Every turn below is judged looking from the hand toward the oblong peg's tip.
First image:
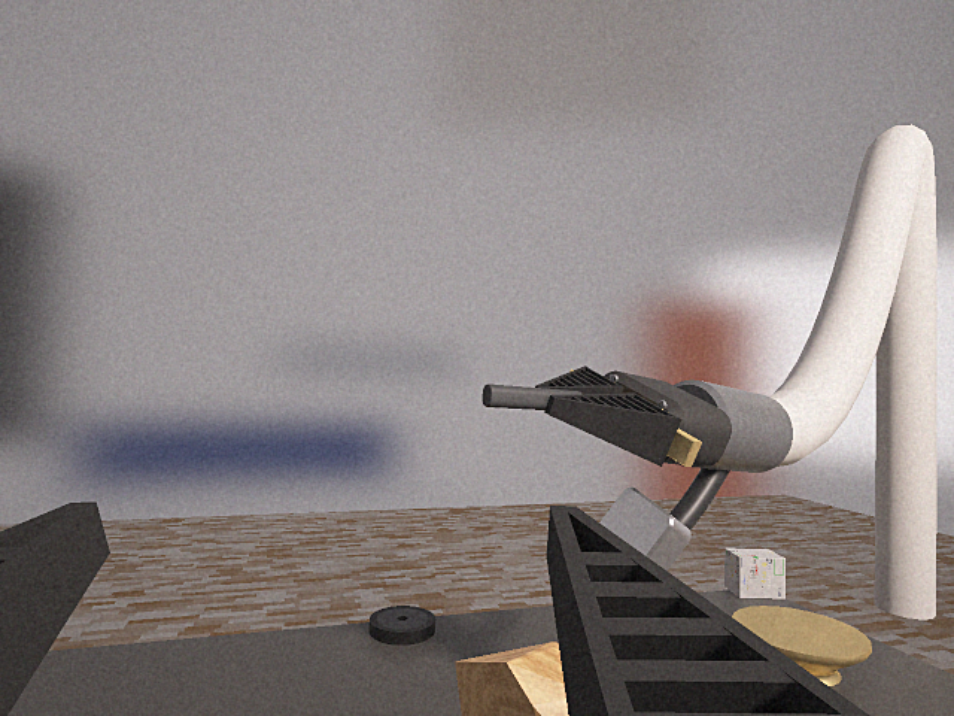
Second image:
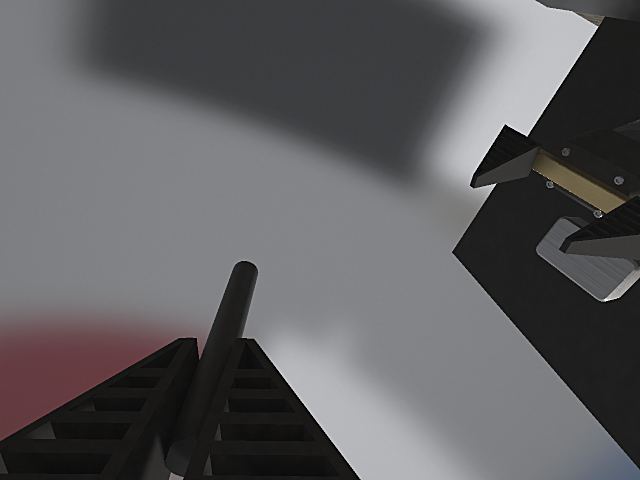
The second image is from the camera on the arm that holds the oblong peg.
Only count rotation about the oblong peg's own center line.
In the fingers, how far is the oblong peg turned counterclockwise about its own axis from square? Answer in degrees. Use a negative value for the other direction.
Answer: -20.7

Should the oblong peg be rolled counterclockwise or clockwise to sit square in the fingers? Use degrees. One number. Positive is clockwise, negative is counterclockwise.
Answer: -20.7
